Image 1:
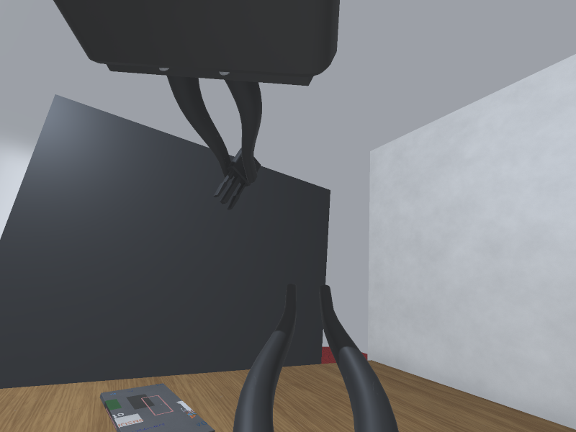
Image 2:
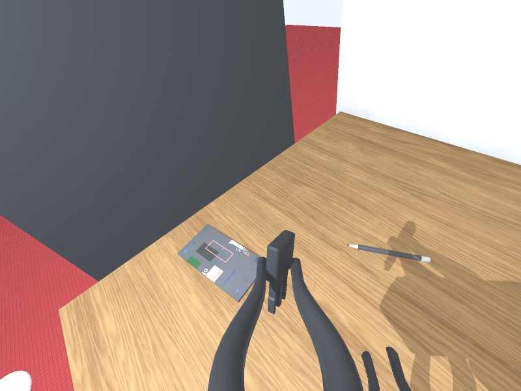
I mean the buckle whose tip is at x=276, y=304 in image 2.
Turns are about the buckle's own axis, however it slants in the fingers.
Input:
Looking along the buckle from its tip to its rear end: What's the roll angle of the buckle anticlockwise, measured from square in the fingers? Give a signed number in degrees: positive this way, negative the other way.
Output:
31
